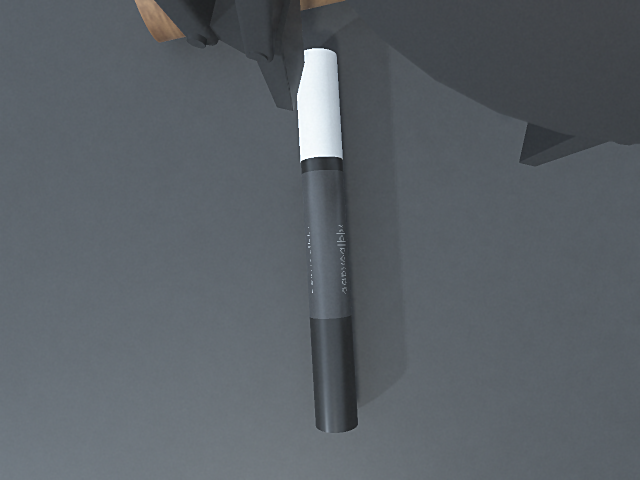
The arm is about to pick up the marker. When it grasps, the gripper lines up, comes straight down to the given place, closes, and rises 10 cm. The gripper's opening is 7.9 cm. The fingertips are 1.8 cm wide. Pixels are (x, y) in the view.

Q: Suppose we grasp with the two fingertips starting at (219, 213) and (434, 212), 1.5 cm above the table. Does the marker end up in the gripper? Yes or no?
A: No
